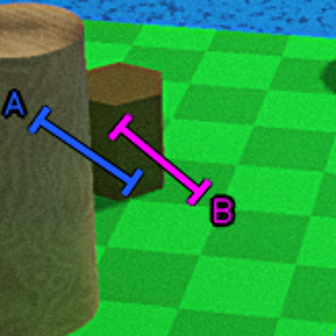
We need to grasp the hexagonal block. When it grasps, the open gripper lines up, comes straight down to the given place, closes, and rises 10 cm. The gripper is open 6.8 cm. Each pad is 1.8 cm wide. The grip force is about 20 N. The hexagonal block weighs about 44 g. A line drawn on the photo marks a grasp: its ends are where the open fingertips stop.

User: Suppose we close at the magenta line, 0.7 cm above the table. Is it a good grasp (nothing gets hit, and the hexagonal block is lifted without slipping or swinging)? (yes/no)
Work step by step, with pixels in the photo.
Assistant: Open fingertips: [120, 126] and [199, 192]
Way in: clear.
The fingers overlap it by 3.6 cm from their tips.
Width at the pads: 3.6 cm
Once gripped, the pads press on it head-on.
Weight: about 44 g
Center of mass: [119, 130], 1.4 cm horizontally from the middle of where it's gripped
The pads can hold that.
Answer: yes
